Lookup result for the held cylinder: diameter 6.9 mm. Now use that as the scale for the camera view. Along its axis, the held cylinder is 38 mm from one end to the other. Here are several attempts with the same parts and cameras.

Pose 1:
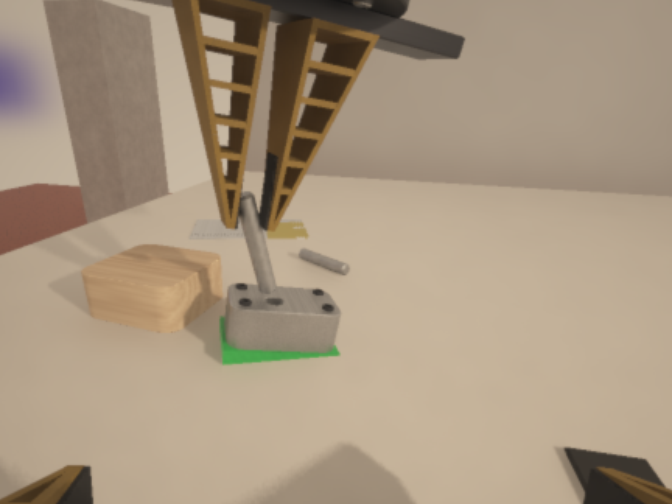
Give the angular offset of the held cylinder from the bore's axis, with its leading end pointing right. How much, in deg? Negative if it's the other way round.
19.8

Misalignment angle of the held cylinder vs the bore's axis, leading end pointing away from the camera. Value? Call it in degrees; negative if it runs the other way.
9.7

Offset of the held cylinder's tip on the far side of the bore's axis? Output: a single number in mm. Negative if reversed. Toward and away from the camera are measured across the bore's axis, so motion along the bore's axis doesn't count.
3.9

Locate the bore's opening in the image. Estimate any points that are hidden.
(274, 300)

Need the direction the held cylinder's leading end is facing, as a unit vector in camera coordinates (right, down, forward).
[0.20, 0.80, 0.57]

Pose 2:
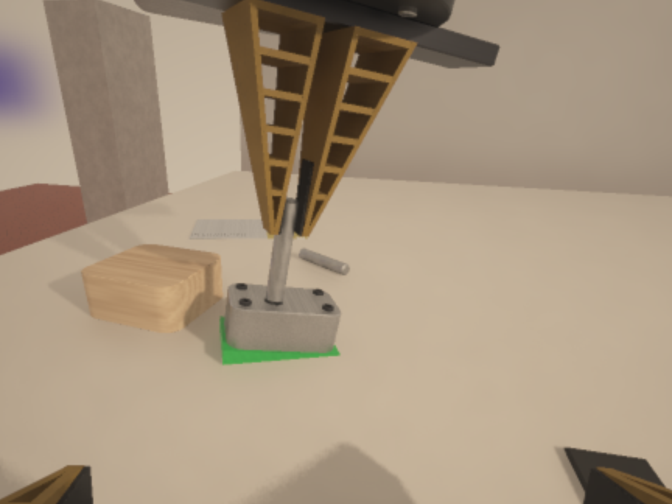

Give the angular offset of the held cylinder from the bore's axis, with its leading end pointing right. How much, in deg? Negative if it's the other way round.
0.0

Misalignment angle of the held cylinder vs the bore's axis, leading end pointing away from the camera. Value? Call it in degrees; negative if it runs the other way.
0.0

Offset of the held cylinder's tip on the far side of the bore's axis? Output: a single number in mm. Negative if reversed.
0.0

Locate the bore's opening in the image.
(274, 300)

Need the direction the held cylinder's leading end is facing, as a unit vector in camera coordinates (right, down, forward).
[-0.15, 0.88, 0.44]

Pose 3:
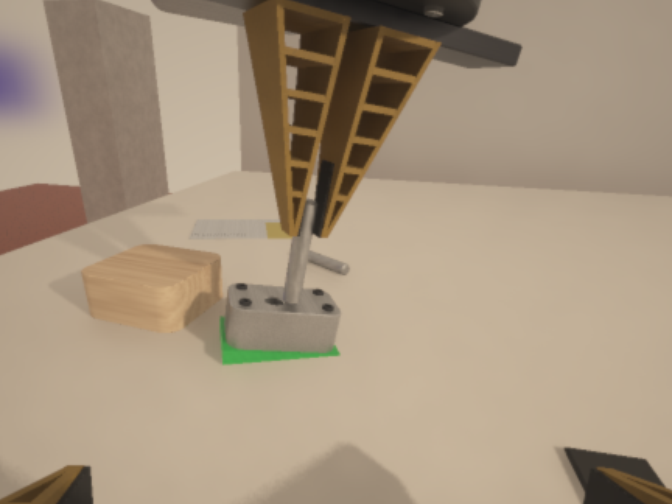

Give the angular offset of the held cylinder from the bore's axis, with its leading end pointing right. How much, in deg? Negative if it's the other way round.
0.0

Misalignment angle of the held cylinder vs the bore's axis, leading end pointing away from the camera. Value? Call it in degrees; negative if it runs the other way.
-0.1

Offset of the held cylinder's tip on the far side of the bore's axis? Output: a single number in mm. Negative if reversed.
-1.0

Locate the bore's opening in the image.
(274, 300)

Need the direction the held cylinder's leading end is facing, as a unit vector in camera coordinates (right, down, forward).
[-0.15, 0.89, 0.44]

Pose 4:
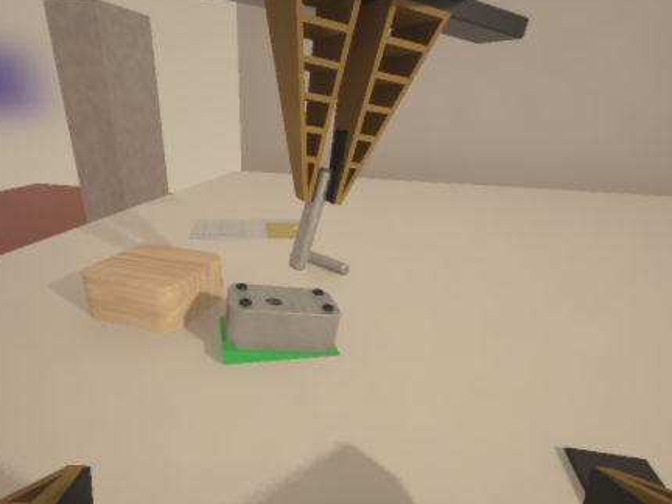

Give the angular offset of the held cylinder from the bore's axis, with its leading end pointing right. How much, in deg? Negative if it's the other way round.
-6.1

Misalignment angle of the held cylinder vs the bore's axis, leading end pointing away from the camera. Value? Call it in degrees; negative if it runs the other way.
-2.4

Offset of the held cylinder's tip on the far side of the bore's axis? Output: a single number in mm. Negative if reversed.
10.7

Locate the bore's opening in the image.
(274, 300)

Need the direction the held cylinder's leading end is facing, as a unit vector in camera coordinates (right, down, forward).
[-0.26, 0.88, 0.40]

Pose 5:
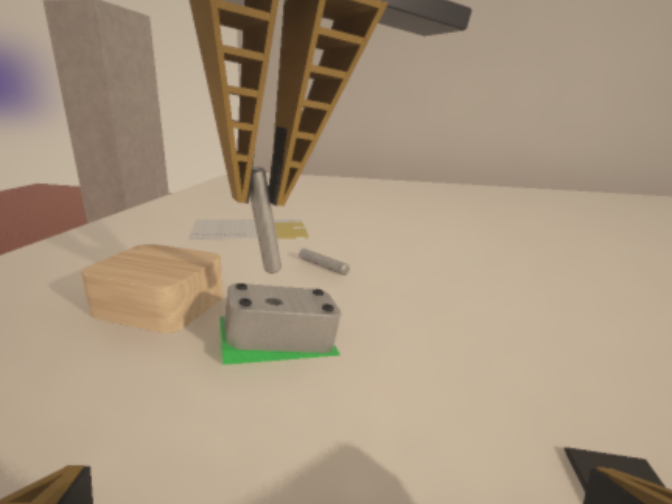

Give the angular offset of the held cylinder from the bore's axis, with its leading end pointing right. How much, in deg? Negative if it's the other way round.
17.1

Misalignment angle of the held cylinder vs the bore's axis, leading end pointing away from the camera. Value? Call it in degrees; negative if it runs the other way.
6.7

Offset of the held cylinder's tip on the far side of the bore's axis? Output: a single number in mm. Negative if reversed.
5.8

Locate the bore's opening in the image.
(274, 300)

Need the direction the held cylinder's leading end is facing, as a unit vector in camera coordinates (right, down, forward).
[0.15, 0.83, 0.53]

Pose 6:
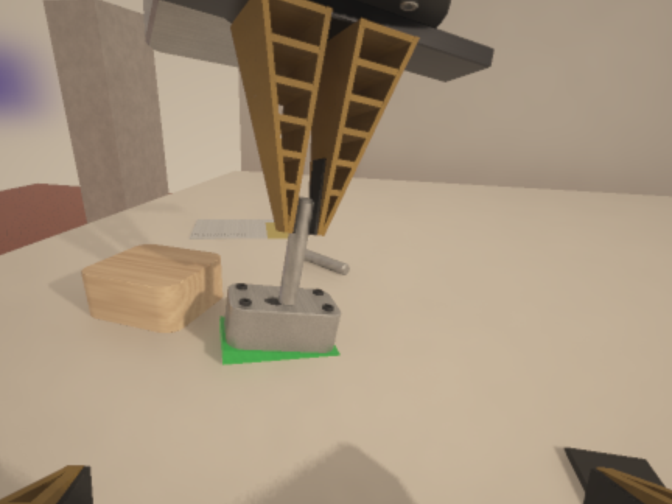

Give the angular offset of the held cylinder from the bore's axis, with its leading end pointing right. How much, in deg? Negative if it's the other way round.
0.0

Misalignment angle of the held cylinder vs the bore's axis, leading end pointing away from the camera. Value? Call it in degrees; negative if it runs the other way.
0.0

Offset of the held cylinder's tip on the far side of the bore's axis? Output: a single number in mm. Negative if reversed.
-5.1

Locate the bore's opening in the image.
(274, 300)

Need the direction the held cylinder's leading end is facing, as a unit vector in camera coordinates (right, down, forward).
[-0.15, 0.88, 0.44]

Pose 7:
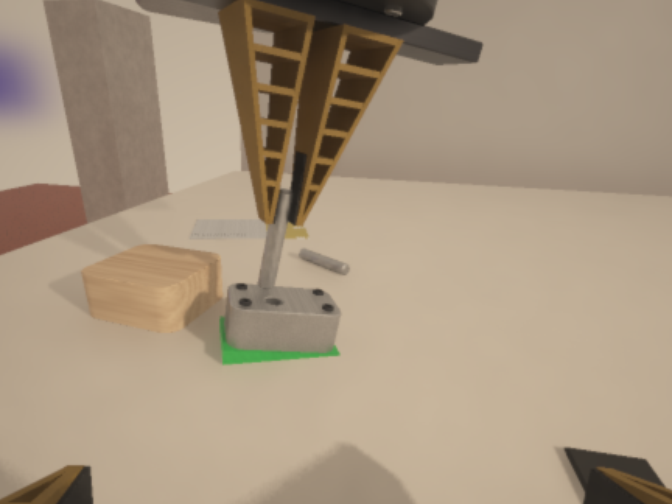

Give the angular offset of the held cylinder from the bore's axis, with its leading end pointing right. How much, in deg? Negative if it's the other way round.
-3.0

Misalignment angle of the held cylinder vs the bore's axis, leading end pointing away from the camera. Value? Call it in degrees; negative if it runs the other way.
0.3

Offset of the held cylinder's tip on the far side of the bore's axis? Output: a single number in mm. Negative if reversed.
8.6

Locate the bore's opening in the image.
(274, 300)

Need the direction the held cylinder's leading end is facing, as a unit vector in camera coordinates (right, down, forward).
[-0.20, 0.87, 0.44]

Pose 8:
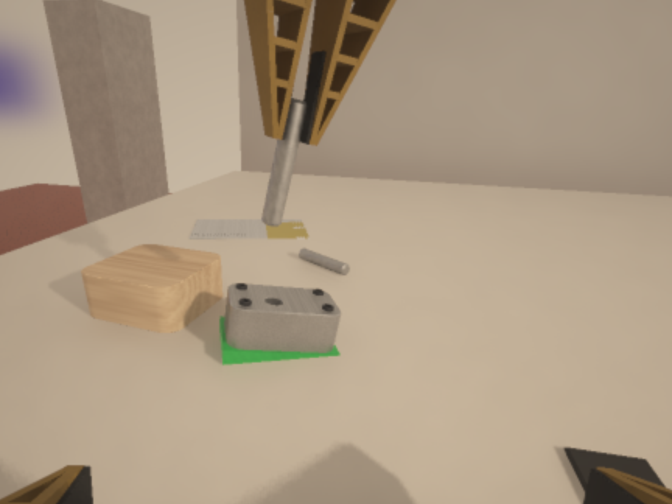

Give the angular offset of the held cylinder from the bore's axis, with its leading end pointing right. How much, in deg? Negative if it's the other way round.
-4.2

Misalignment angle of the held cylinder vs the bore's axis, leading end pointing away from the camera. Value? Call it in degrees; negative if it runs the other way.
-0.1

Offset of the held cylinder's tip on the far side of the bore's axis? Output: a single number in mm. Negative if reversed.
-5.8

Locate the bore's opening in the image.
(274, 300)

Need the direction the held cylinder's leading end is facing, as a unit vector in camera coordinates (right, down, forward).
[-0.22, 0.87, 0.44]
